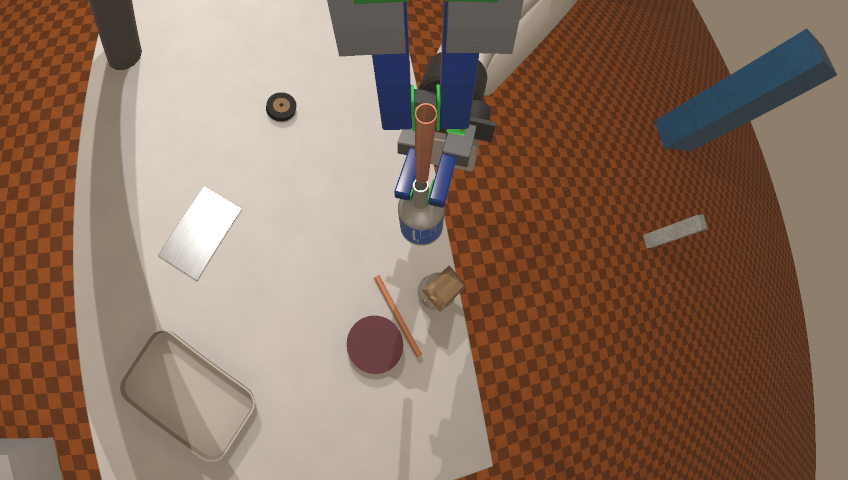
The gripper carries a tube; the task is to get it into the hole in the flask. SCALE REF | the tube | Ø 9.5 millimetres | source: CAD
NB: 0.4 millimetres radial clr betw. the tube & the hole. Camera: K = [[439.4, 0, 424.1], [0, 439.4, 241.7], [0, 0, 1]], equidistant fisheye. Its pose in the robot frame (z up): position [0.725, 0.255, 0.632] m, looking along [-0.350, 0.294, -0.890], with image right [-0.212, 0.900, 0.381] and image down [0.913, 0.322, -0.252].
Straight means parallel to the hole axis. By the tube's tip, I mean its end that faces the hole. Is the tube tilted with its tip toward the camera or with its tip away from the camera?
It's tilted 18° with its tip away from the camera.
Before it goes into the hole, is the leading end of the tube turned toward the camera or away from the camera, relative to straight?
away
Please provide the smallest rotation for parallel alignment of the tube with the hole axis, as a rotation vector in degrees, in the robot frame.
[5, -16, -7]
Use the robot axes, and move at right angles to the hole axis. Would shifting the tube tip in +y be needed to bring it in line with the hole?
No
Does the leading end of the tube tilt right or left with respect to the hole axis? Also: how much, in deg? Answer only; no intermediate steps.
Left, 1 degree
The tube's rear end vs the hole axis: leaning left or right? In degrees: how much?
Right, 1 degree
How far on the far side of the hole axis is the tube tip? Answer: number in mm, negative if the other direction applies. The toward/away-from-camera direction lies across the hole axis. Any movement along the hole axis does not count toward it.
-8.5
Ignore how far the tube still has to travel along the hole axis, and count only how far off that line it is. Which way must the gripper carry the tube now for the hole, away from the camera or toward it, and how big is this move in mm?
Away from the camera, 8.5 mm.
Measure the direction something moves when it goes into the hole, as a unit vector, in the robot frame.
[0.00, 0.39, -0.92]
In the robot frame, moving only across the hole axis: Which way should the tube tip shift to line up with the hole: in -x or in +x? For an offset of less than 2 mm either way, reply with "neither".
-x
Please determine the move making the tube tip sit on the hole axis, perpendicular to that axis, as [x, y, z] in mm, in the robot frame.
[-8.0, -2.8, -1.2]
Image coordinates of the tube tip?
(421,177)
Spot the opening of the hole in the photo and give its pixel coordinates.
(420,185)
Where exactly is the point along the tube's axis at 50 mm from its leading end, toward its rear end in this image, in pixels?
(422,161)
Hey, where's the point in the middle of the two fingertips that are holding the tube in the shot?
(425,123)
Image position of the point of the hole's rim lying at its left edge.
(414,185)
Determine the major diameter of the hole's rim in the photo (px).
13 px
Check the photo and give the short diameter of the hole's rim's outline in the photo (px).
11 px
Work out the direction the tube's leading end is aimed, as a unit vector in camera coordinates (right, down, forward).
[-0.02, 0.05, 1.00]
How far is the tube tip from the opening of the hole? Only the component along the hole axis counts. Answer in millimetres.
27.8 mm
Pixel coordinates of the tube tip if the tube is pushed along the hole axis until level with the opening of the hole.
(422,194)
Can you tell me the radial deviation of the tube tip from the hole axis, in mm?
8.6 mm
